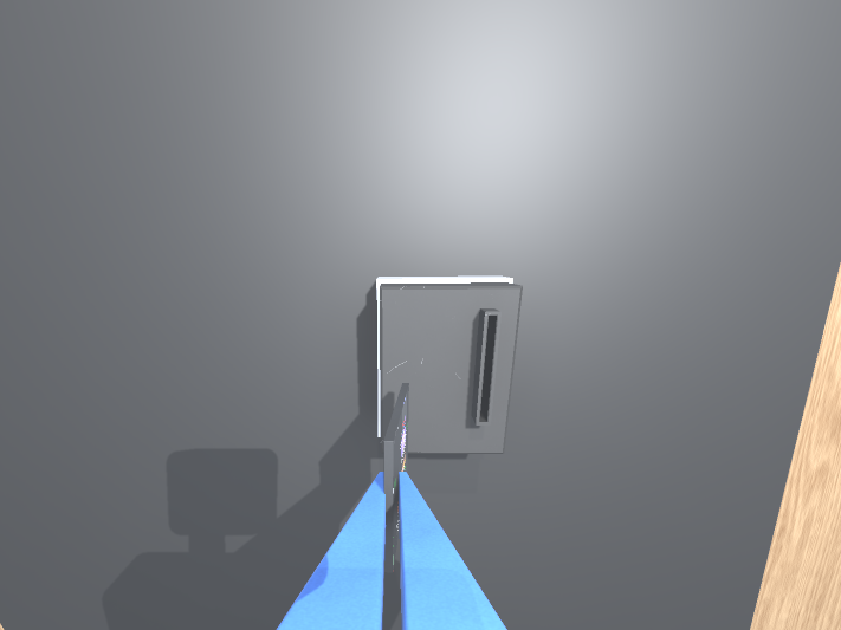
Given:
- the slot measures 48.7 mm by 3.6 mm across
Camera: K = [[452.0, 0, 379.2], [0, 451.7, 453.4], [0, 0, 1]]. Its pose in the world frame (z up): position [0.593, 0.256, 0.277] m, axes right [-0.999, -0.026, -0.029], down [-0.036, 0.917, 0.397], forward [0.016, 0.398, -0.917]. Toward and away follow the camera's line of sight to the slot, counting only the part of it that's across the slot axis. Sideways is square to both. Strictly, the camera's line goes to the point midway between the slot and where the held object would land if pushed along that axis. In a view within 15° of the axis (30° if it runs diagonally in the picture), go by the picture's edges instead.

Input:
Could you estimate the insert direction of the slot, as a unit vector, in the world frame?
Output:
[0.00, 0.00, -1.00]
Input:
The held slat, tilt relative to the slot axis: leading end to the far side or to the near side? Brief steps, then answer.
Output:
Leading end at [404, 434]
50 mm back along its center line: [394, 483]
If it were straight, that would be at [408, 484]
The difference has a component of 4.9 px to the near side
At about 2.53 px/mm, that's 4.9 / 2.53 = 1.9 mm
Its back end leans asin(1.9 / 50) = 2° that way, so its leading end points to the far side
=> far side
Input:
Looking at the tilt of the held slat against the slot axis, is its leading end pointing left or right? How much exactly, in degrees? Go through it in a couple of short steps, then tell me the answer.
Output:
Leading end at [404, 434]
50 mm back along its center line: [394, 483]
If it were straight, that would be at [408, 484]
The difference has a component of 12.3 px left
At about 2.76 px/mm, that's 12.3 / 2.76 = 4.5 mm
Its back end leans asin(4.5 / 50) = 5° that way, so its leading end points right
=> 5° right
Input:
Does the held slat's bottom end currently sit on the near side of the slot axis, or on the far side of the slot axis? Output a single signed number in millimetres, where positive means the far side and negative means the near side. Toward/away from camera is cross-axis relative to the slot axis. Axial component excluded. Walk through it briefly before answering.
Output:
Leading end at [404, 434], slot at [488, 371]
Gap along the axis ≈ 11.0 mm
Pushed straight in, it lands at [404, 426]
Its miss has a component of 21.9 px to the far side
Scale that way ≈ 2.04 px/mm
Offset = 21.9 / 2.04 = 10.7 mm
=> 10.7
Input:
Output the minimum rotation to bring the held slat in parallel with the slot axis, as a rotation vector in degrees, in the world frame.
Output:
[0, -6, 0]
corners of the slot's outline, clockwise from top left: [488, 315], [497, 315], [487, 422], [479, 421]
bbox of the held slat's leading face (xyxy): [401, 382, 409, 481]
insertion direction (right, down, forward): [0.03, -0.40, 0.92]
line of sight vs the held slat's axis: 21°
